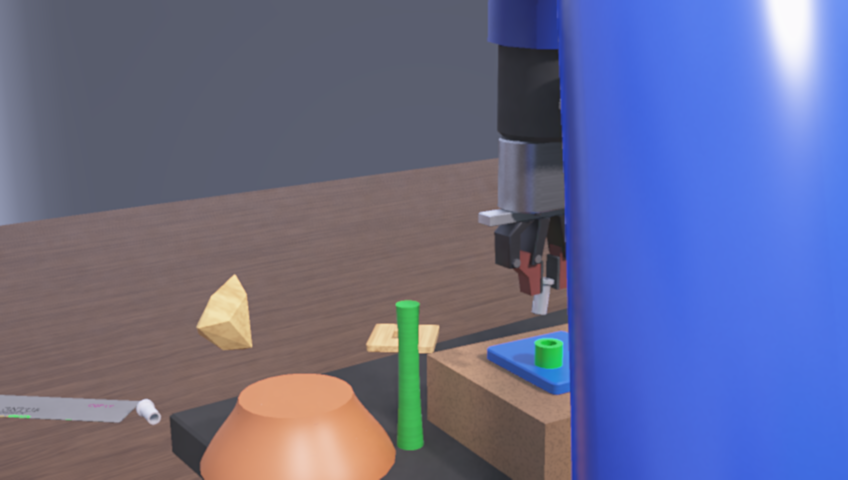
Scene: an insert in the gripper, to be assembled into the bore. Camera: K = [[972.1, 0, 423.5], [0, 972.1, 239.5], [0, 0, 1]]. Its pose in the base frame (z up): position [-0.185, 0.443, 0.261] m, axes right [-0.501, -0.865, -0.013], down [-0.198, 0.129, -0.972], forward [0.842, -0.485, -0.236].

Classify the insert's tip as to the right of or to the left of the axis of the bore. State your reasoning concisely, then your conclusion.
Tip at (538,312), bore at (548,343)
Gap along the axis ≈ 22.7 mm
Pushed straight in, it lands at (538,350)
Its miss has a component of 10.3 px to the left
Scale that way ≈ 1.73 px/mm
Offset = 10.3 / 1.73 = 6.0 mm
So: Left
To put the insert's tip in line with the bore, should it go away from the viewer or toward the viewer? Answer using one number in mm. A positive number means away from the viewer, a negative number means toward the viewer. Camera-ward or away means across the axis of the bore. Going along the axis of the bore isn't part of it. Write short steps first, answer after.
Tip at (538,312), bore at (548,343)
Gap along the axis ≈ 22.7 mm
Pushed straight in, it lands at (538,350)
Its miss has a component of 7.5 px toward the viewer
Scale that way ≈ 0.59 px/mm
Offset = 7.5 / 0.59 = 12.7 mm
So: 12.7
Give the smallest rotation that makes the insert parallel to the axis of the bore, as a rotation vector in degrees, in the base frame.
[-11, -2, 0]
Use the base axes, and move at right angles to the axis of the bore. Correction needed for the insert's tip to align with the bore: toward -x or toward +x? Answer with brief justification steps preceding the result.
Move to the right ≈ 6.0 mm, along [-0.61, -0.80, 0.00]
Move away from the viewer ≈ 12.8 mm, along [0.80, -0.61, 0.00]
x: 6.0 × -0.61 + 12.8 × 0.8 = 6.6 mm
So: +x
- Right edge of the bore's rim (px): (557,343)
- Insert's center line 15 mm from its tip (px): (542,287)
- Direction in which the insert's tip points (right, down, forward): [-0.13, 0.98, 0.12]
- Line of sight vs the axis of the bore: 70 degrees
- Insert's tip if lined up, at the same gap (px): (549,306)
